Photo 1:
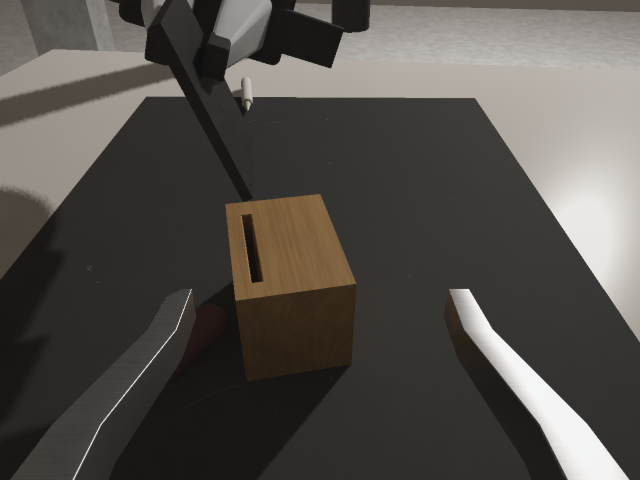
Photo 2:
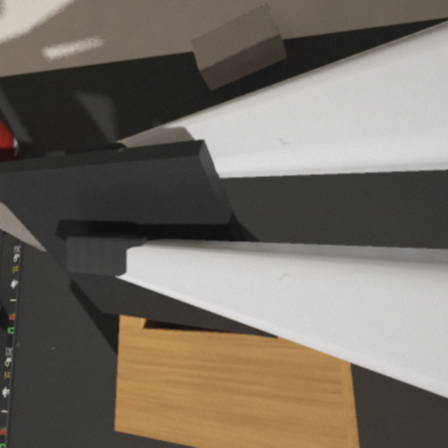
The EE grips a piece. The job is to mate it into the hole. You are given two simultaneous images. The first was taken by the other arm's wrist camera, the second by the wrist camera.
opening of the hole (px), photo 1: [251, 245]
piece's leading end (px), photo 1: [248, 167]
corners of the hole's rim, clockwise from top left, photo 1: [241, 215], [250, 214], [262, 280], [251, 282]
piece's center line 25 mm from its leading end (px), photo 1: [221, 113]
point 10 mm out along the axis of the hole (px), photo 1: [249, 226]
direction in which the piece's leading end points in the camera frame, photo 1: [0.32, 0.72, 0.61]
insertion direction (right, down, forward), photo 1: [0.00, 0.80, 0.60]
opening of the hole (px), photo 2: [209, 324]
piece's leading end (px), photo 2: [180, 317]
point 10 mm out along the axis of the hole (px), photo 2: [200, 321]
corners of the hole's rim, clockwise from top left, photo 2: [142, 315], [290, 321], [291, 335], [142, 327]
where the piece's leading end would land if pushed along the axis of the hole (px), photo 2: [218, 332]
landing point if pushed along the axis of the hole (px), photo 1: [255, 240]
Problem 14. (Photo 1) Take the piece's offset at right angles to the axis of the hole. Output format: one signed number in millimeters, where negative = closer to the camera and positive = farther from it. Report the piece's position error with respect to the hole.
3.0
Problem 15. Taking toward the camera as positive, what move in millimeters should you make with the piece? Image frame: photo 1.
3.0 mm
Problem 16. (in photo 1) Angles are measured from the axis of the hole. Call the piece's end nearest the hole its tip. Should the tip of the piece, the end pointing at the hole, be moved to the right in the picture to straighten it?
No
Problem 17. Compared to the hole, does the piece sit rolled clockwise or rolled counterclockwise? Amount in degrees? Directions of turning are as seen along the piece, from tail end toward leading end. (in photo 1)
6.2° clockwise
